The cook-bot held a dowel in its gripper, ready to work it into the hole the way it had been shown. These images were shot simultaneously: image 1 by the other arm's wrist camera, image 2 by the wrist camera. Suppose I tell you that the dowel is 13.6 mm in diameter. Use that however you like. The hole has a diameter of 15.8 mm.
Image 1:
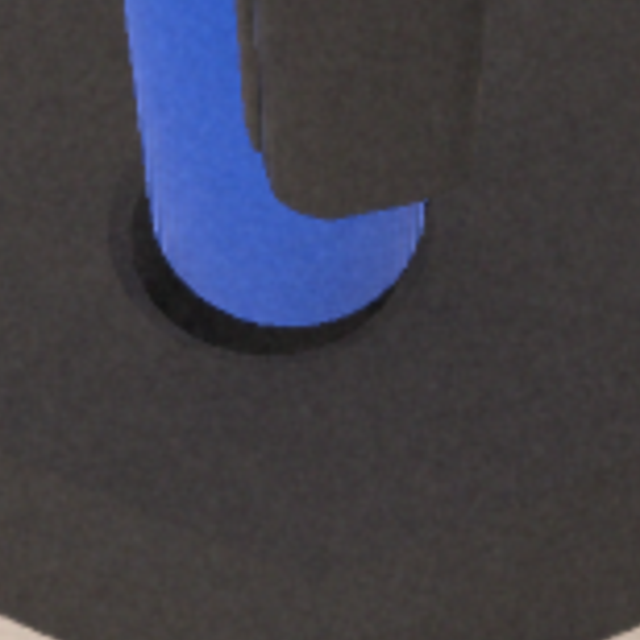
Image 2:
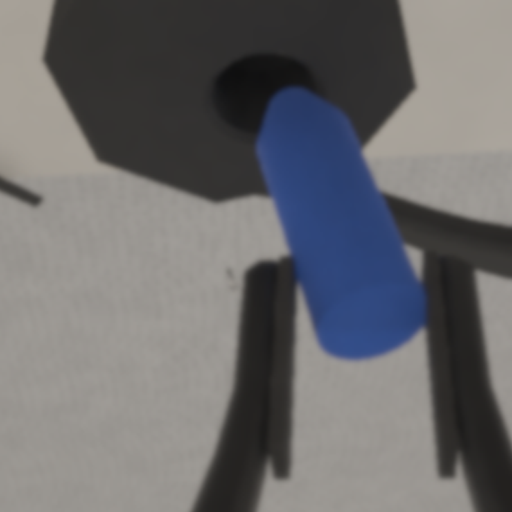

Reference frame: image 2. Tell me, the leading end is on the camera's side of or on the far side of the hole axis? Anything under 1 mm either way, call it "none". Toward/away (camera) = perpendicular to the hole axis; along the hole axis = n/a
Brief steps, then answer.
Image 2: leading end at [291, 105], hole at [264, 100]
Image 1: leading end at [284, 256], hole at [269, 217]
Let g be the gap along the axis, d the offset away from image 2's camera, and s the offset to the right in image 2
s ≈ 3.8 mm
In image 2 it looks 1.1 mm out along the axis: 0.65 g + 0.76 d - 0.02 s = 1.1
In image 1 it looks 0.7 mm across the axis (right is positive): -0.99 d + 0.15 s = 0.7
Solving: g = 2.0 mm, d = -0.1 mm
Answer: none

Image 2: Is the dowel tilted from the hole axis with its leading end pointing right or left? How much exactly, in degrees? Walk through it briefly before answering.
Leading end at [291, 105]
30 mm back along its center line: [347, 255]
If it were straight, that would be at [309, 264]
The difference has a component of 39.1 px right
At about 8.14 px/mm, that's 39.1 / 8.14 = 4.8 mm
Its back end leans asin(4.8 / 30) = 9° that way, so its leading end points left
Answer: Left, 9 degrees

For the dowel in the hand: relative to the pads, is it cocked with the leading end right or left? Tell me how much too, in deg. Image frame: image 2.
Left, 15 degrees

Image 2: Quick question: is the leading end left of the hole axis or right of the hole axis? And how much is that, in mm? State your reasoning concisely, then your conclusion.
Leading end at [291, 105], hole at [264, 100]
Gap along the axis ≈ 1.9 mm
Pushed straight in, it lands at [290, 97]
Its miss has a component of 25.4 px right
Scale that way ≈ 6.77 px/mm
Offset = 25.4 / 6.77 = 3.8 mm
Answer: Right, 3.8 mm

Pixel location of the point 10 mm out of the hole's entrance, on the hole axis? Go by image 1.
[261, 113]

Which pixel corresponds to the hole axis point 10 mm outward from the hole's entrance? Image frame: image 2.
[268, 146]

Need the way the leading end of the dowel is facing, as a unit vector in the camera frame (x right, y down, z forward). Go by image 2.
[-0.23, -0.64, 0.73]

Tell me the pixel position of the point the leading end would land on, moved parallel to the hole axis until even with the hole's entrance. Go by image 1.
[285, 274]
